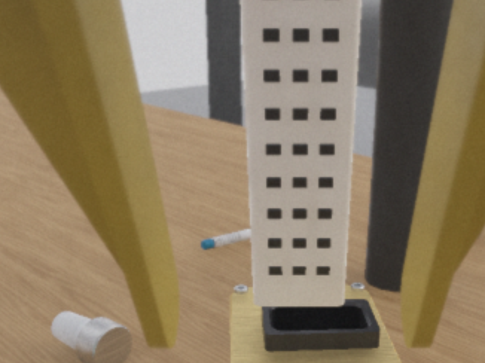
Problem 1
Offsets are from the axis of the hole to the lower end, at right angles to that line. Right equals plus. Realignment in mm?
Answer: 8 mm
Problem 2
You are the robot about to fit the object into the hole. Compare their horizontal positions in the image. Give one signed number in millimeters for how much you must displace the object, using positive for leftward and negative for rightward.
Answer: -8 mm
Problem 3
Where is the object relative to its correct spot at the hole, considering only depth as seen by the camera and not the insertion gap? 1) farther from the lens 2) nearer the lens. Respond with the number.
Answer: 2
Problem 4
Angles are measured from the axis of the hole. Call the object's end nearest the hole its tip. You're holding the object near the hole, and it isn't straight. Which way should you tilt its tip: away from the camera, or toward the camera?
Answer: toward
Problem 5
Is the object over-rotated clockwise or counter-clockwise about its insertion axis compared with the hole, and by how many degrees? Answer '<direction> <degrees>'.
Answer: clockwise 5
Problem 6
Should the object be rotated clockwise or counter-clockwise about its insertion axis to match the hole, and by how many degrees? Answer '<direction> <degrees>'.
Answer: counter-clockwise 5
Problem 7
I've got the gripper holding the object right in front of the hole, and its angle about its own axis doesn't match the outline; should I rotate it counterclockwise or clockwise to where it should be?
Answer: Rotate it 5° counterclockwise.
